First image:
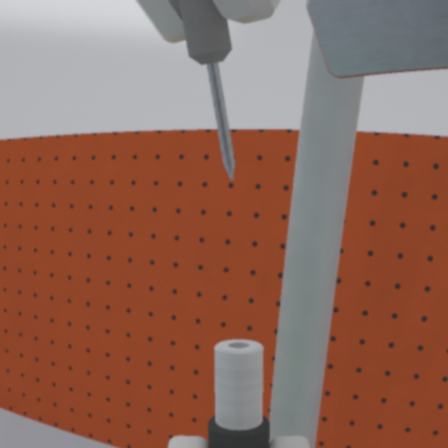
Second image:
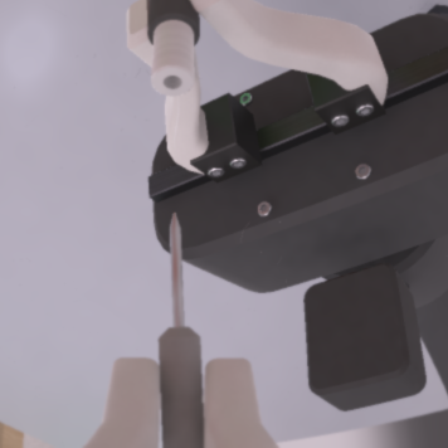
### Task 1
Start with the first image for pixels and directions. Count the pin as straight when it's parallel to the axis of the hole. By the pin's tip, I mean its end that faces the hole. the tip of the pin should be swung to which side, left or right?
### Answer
left

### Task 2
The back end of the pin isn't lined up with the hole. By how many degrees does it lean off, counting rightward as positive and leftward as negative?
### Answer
-9.2°

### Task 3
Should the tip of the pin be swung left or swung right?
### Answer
It should be swung left.

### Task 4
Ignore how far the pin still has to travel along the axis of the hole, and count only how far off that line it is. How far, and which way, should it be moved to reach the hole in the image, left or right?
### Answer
1 mm right

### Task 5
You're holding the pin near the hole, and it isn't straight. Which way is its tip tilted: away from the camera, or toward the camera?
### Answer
away

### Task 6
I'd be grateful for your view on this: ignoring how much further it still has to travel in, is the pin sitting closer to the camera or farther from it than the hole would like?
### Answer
closer
